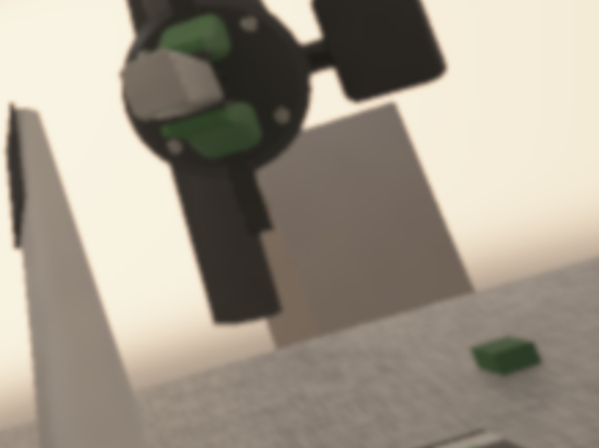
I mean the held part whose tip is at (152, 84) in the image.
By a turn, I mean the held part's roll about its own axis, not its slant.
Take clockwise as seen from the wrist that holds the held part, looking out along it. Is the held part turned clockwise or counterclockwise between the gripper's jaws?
clockwise
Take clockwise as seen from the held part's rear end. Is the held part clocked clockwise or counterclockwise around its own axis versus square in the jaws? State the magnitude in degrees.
4 degrees clockwise
